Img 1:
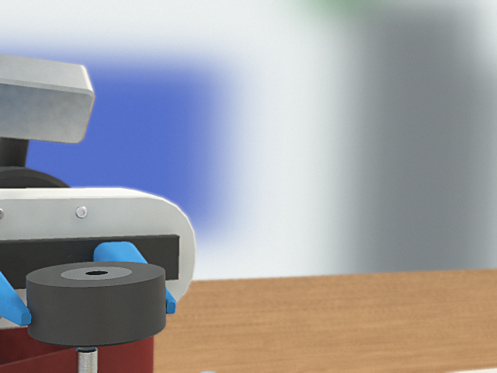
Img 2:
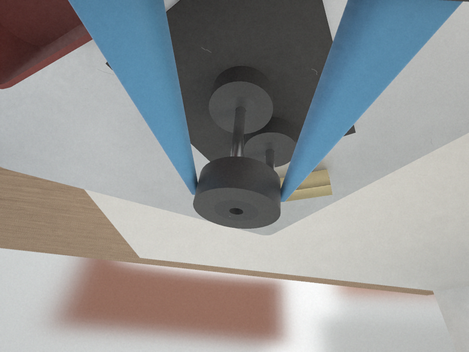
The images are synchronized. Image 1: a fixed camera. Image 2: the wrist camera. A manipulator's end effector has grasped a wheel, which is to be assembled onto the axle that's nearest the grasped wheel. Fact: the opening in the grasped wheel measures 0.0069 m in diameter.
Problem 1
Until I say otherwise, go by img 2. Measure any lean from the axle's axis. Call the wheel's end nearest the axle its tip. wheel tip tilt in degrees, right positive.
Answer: 2
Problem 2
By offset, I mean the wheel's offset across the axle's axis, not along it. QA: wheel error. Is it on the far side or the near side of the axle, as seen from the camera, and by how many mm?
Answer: Far side, 2 mm
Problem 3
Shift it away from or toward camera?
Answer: Toward
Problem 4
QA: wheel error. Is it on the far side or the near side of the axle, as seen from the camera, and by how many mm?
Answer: Far side, 2 mm
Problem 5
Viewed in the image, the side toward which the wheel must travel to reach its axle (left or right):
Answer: Left
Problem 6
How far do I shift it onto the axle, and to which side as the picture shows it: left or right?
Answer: 3 mm to the left
